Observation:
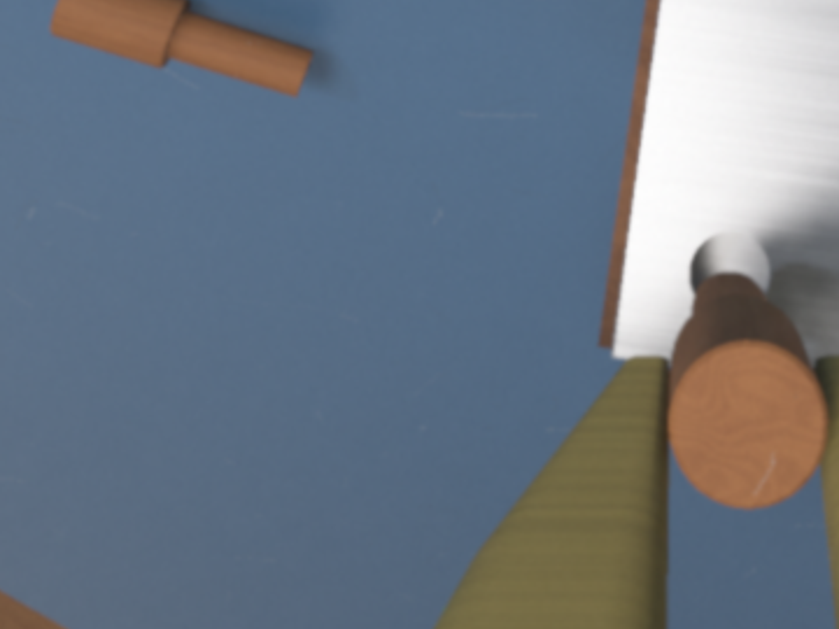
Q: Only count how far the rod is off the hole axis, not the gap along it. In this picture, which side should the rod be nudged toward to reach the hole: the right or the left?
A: It should be nudged toward the right.
